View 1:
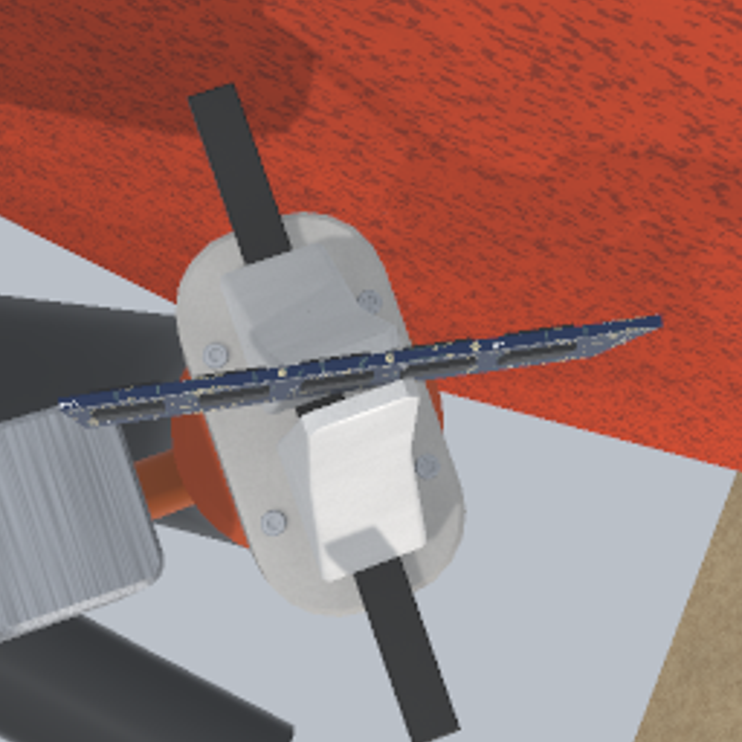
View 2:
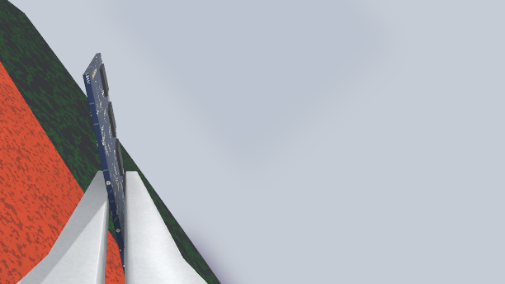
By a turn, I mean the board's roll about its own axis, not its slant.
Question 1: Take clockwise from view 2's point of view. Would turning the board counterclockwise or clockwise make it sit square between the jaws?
clockwise
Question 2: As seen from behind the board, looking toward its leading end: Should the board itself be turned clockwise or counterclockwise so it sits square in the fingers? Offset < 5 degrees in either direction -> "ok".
clockwise
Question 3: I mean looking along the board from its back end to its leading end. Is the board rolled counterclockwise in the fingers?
yes
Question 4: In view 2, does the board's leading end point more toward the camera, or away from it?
away
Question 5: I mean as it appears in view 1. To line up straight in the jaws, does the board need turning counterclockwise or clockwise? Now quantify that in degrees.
counterclockwise, 11.6 degrees
